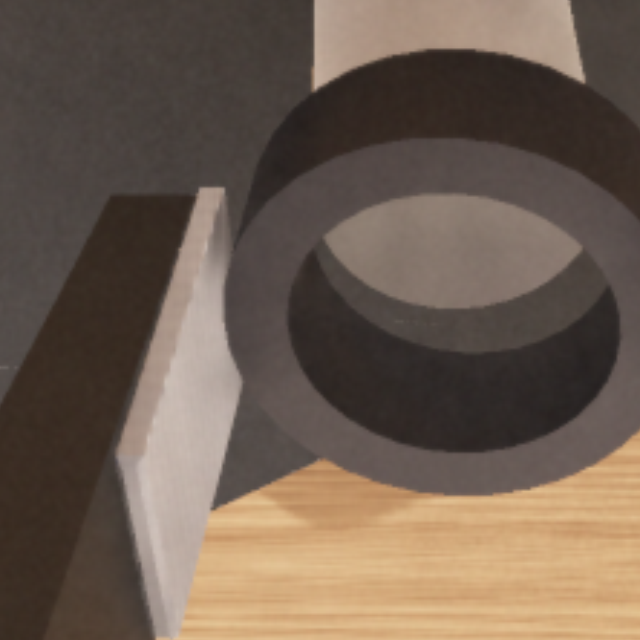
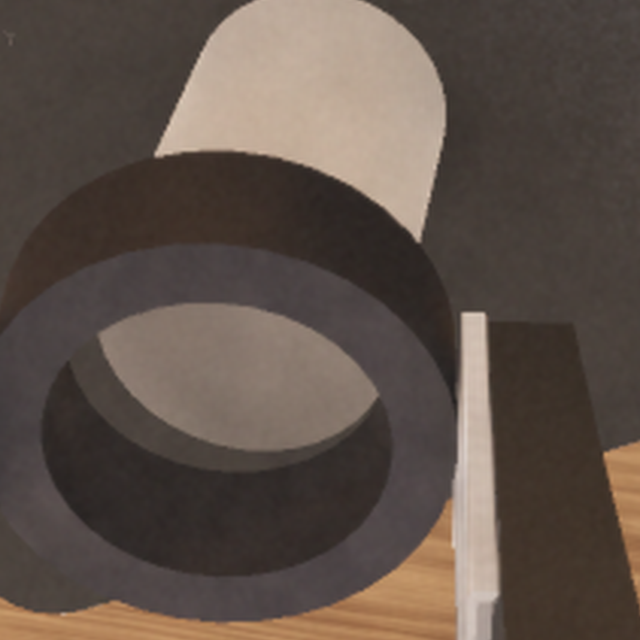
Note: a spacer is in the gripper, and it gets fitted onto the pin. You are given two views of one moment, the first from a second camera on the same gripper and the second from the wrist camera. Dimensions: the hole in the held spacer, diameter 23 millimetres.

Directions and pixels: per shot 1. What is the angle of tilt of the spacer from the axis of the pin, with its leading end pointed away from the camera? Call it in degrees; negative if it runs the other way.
+1

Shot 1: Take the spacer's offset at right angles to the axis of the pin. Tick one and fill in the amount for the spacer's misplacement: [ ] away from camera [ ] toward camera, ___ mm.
Away from camera, 1 mm

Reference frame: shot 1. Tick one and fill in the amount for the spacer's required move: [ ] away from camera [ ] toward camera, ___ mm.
Toward camera, 1 mm

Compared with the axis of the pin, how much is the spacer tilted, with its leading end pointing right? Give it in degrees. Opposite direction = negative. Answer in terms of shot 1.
+7
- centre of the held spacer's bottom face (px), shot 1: (466, 232)
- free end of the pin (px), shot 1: (459, 195)
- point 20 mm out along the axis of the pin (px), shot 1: (476, 365)
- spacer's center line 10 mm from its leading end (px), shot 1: (456, 316)
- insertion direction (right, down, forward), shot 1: [-0.15, -0.62, 0.77]
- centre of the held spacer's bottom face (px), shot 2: (230, 345)
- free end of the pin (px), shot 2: (243, 331)
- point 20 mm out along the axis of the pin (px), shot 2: (183, 509)
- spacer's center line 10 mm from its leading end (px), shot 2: (219, 433)
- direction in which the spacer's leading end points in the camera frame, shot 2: [-0.03, -0.62, 0.78]
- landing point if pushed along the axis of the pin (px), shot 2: (239, 318)
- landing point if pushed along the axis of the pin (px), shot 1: (464, 207)
